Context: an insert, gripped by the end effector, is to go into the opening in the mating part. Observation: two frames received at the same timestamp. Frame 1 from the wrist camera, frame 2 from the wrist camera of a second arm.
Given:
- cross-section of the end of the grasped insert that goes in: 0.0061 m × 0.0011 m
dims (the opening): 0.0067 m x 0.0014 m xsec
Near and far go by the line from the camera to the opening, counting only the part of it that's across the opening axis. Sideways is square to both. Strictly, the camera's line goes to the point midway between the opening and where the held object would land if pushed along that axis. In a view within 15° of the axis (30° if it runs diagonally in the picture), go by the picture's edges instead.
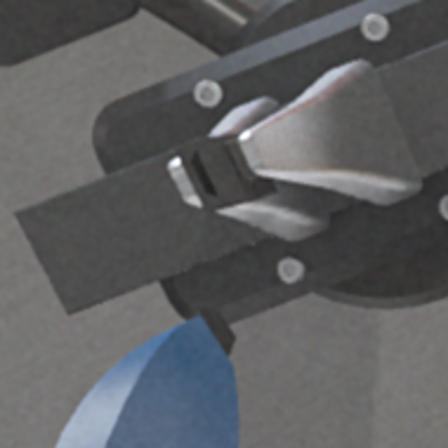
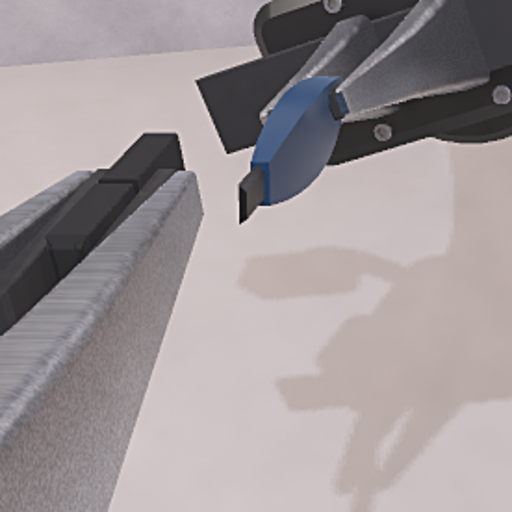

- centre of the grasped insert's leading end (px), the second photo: (242,205)
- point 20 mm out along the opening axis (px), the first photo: (148,184)

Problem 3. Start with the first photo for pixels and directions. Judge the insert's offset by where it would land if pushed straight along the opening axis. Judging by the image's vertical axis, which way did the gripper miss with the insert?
Down

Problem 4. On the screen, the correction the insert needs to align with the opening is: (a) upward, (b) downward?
(a) upward
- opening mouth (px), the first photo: (202,175)
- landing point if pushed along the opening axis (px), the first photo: (271,292)

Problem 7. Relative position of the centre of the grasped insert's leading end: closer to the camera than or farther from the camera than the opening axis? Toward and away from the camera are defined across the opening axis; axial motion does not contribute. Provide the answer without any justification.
closer

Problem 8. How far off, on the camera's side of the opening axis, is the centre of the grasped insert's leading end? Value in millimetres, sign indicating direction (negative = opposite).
3
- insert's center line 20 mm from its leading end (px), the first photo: (194,373)
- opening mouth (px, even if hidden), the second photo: (169,168)
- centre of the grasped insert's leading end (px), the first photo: (218,317)

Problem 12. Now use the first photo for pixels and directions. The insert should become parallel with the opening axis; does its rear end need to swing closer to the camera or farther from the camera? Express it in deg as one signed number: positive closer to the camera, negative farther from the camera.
-6
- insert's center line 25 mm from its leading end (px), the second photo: (281,159)
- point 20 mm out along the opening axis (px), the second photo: (227,100)

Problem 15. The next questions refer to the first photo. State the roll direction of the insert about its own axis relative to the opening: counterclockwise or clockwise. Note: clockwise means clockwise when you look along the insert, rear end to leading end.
counterclockwise

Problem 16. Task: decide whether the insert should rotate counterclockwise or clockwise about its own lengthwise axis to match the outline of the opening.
clockwise
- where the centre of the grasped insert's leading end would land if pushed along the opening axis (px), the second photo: (183,295)
